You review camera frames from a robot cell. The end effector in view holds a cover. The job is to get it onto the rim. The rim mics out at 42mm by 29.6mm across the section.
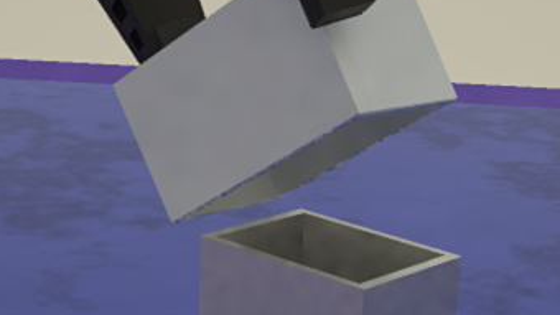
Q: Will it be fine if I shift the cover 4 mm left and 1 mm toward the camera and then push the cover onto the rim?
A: No. That move goes the wrong way. Tilt the cover's rear end 26° right and 23° toward the camera, pivoting on its lower end. Roll it 9° clockwise, as seen from its rear end. Shift the cover 4 mm right and 1 mm toward the camera. Then push it straight on.
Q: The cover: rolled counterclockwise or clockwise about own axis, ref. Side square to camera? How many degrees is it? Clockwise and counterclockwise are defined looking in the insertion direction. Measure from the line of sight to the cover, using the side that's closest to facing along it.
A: 33° clockwise
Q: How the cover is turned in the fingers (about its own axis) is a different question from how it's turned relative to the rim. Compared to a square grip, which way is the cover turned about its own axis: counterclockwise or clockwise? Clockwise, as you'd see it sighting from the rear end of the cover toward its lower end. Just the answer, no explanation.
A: counterclockwise
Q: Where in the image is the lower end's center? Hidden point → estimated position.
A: (314, 161)
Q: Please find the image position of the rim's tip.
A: (329, 245)
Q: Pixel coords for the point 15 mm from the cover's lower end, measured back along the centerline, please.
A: (283, 89)
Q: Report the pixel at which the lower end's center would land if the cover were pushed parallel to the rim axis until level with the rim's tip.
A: (310, 242)
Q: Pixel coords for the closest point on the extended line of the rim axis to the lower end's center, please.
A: (334, 164)
